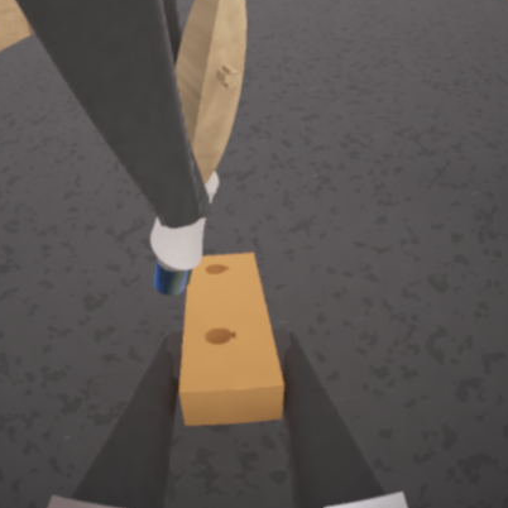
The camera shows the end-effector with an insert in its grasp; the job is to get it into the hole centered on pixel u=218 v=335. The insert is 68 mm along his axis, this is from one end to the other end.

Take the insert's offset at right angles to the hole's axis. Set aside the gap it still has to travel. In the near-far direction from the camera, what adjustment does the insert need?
Move it farther from the camera.

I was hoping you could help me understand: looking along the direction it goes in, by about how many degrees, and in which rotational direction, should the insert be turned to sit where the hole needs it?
21.7° clockwise

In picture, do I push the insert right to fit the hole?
Yes

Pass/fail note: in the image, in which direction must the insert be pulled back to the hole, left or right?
Right

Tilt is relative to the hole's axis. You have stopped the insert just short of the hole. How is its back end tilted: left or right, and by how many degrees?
Right, 12.3°

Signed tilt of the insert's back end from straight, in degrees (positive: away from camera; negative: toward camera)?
-14.7°
